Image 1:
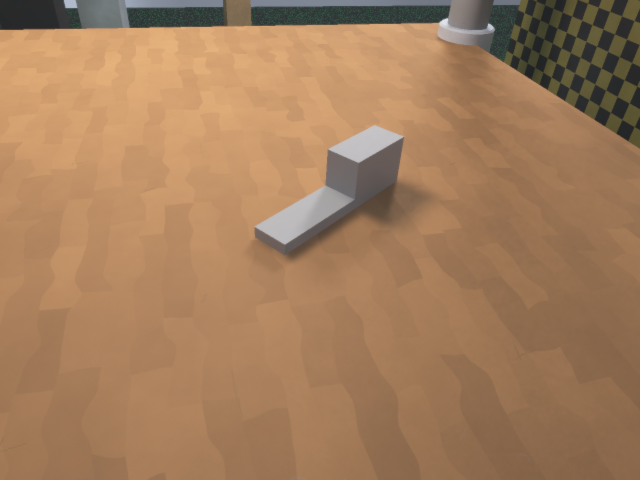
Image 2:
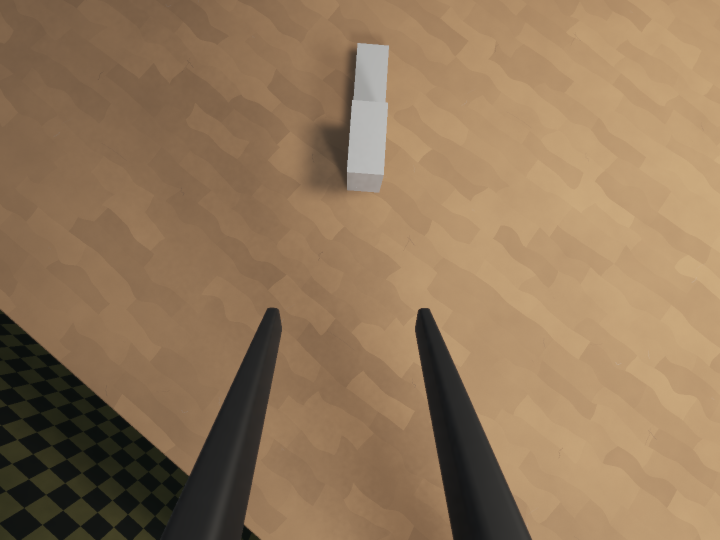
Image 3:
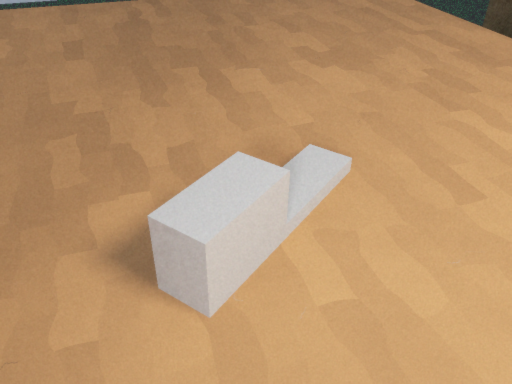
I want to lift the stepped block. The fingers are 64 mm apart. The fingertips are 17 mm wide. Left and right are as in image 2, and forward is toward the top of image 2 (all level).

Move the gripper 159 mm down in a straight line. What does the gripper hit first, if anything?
The table
